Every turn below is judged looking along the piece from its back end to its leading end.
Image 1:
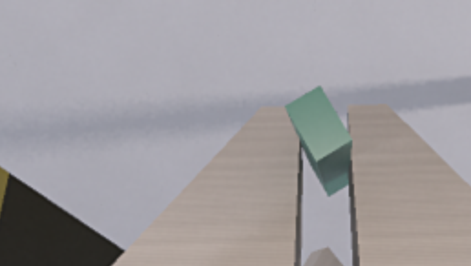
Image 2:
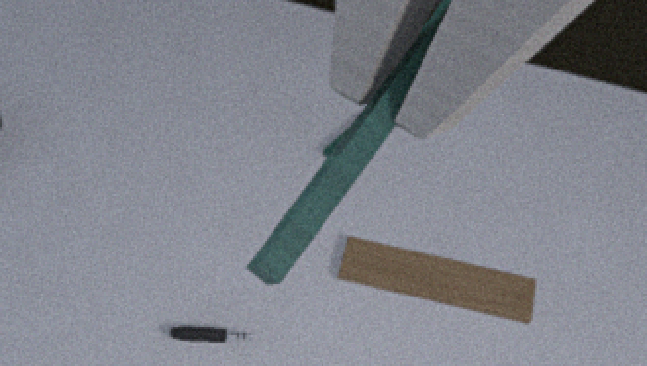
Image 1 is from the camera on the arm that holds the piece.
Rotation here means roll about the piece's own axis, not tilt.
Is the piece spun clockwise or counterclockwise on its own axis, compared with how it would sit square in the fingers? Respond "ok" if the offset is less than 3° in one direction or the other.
counterclockwise
